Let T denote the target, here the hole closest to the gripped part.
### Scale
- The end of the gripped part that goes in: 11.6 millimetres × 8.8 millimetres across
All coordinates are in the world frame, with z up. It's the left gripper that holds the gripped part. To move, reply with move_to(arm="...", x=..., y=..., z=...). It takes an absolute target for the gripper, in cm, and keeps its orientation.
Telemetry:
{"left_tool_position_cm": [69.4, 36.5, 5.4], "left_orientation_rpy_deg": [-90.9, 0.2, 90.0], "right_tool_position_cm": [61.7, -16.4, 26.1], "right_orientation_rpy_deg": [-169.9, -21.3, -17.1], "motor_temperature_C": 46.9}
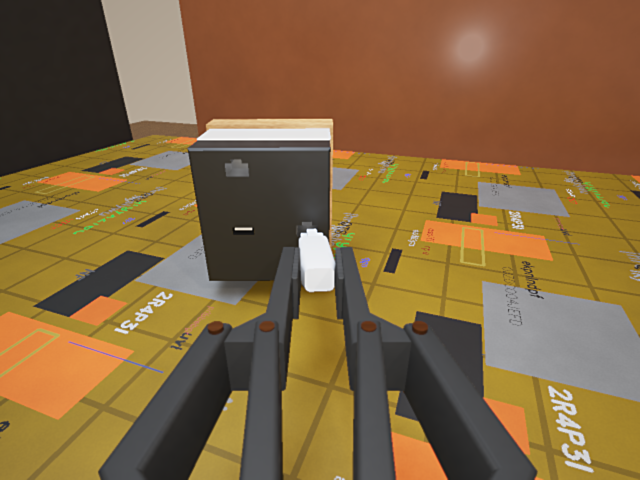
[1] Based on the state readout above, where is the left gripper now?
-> [69.4, 36.5, 5.4]

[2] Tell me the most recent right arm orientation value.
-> [-169.9, -21.3, -17.1]
